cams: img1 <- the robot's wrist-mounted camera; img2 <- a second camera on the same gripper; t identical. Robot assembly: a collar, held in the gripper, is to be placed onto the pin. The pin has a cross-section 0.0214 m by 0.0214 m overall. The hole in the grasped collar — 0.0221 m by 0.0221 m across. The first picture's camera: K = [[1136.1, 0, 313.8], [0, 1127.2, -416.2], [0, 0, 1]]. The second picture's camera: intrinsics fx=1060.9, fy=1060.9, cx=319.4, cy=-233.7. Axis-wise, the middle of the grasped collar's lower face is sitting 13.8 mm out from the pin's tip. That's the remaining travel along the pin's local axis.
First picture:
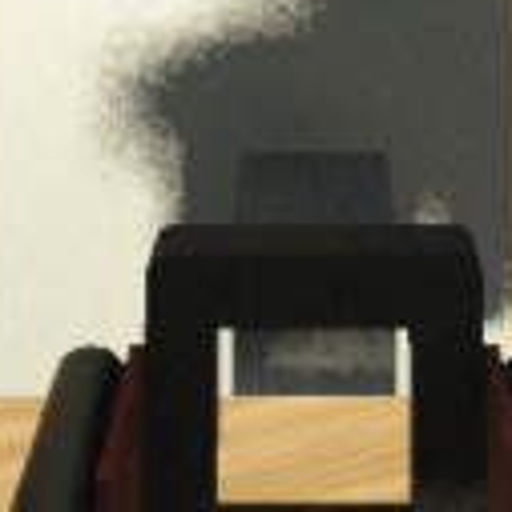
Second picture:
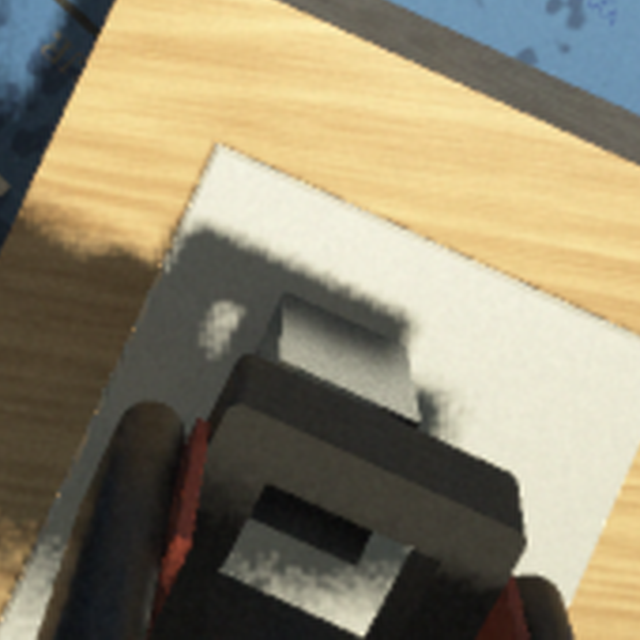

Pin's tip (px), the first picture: (314, 316)
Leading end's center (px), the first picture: (314, 396)
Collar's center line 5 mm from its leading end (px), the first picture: (314, 420)
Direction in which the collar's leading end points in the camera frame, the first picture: [0.00, 0.16, 0.99]
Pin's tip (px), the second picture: (318, 462)
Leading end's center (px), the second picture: (319, 532)
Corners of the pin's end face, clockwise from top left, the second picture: (280, 358), (420, 423), (356, 567), (215, 502)
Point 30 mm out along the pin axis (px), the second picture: (321, 634)
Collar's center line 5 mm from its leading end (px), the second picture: (316, 567)
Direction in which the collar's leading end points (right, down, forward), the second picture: [0.07, -0.14, 0.99]
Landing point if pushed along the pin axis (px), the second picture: (318, 462)
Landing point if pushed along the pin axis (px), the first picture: (314, 316)
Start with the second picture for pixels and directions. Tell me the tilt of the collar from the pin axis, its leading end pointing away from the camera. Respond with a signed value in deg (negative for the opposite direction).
-10
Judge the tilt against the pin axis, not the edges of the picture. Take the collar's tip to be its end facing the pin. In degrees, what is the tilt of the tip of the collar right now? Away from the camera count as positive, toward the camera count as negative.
-10°
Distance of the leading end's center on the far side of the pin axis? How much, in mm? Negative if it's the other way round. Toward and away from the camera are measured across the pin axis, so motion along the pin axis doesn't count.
0.0
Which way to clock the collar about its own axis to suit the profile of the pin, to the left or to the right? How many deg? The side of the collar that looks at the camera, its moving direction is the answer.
0 degrees
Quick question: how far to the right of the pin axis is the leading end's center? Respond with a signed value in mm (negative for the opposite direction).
0.0
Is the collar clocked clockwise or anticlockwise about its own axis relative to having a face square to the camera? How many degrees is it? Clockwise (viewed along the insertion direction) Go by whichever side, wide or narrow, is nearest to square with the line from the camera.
20 degrees clockwise
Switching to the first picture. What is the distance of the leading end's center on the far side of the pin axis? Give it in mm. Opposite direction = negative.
0.0
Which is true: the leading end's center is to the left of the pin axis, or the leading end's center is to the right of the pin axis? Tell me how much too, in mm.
0.0 mm
